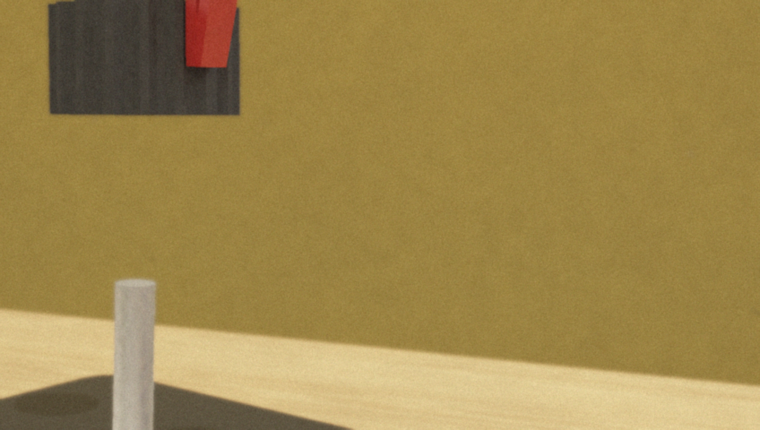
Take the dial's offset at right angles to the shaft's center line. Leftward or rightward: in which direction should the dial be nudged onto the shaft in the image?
Leftward

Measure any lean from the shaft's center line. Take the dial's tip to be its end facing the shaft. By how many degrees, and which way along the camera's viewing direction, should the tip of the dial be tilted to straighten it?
4° away from the camera

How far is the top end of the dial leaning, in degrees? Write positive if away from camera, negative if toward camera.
+4°
